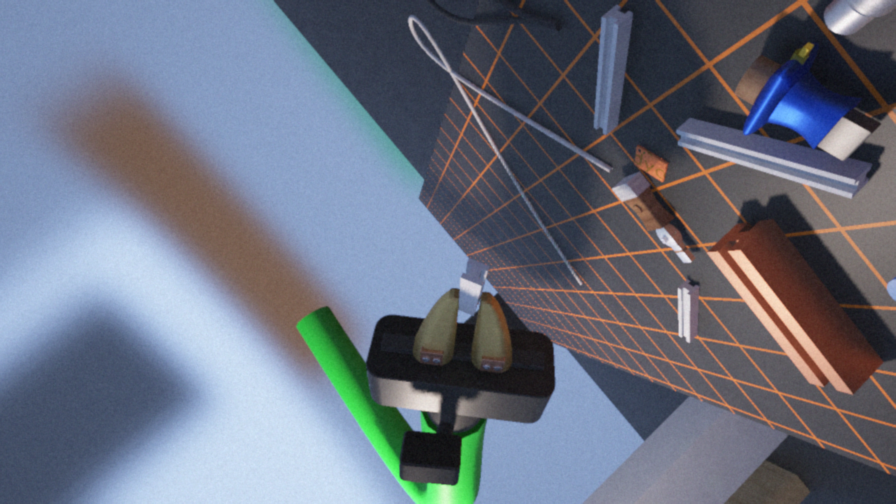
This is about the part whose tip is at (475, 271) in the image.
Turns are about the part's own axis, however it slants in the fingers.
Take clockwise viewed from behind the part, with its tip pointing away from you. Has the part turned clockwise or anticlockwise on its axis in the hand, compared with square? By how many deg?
16° anticlockwise

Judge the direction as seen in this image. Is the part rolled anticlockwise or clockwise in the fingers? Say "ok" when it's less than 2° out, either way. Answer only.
clockwise

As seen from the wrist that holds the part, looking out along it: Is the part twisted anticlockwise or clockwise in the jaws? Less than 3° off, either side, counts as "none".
anticlockwise

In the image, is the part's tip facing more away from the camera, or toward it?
toward

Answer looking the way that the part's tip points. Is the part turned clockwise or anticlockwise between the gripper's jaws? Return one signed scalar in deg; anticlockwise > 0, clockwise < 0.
16
